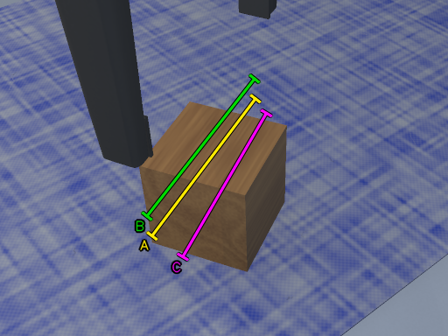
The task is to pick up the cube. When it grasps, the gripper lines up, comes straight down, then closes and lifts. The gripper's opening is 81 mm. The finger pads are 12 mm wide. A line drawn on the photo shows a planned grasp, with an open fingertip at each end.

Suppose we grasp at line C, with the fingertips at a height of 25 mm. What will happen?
It's held firmly, and lifts cleanly.
